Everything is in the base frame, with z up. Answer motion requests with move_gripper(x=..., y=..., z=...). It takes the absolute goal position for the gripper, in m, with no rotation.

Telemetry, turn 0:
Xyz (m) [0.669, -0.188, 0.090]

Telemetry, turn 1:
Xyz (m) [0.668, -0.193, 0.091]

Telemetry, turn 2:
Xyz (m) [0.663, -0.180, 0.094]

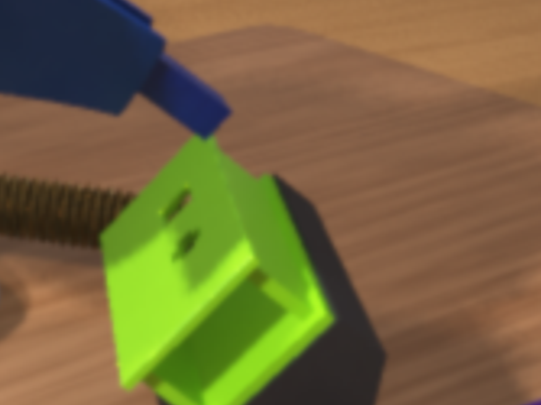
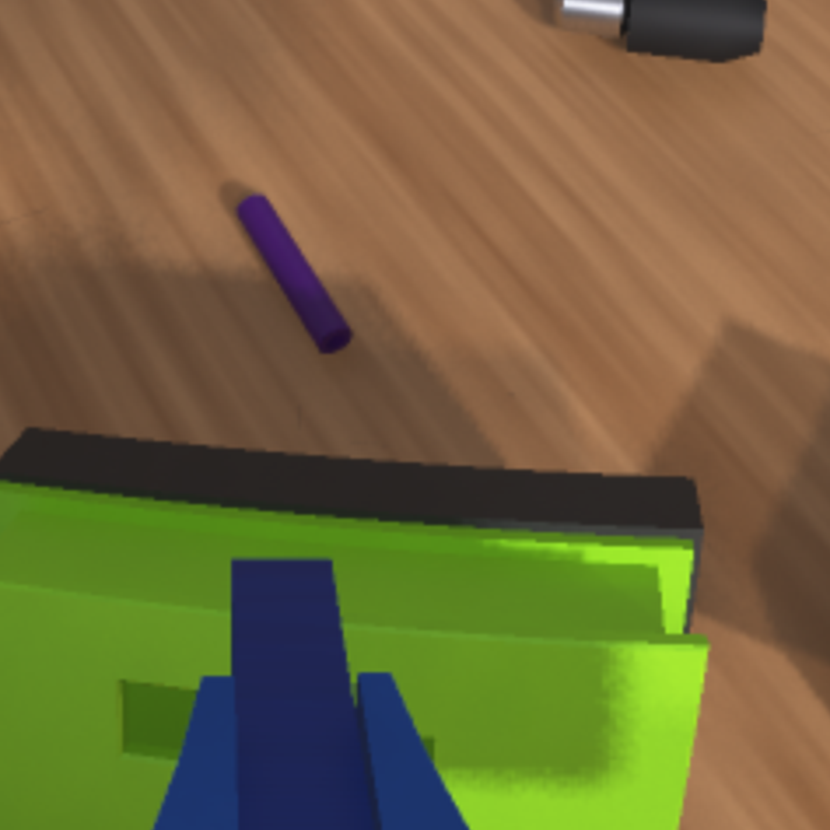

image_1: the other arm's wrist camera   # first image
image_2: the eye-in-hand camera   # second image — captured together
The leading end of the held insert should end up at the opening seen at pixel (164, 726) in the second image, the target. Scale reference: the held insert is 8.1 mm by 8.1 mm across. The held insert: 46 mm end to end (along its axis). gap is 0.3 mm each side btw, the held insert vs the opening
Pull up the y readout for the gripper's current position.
-0.180

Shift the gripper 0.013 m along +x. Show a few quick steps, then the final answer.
Now at [0.663, -0.180, 0.094]
Move by [0.013, 0.000, 0.000]
x: 0.663 + 0.013 = 0.676
y: -0.180 + 0.000 = -0.180
z: 0.094 + 0.000 = 0.094
Answer: move_gripper(x=0.676, y=-0.180, z=0.094)

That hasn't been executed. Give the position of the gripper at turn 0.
[0.669, -0.188, 0.090]
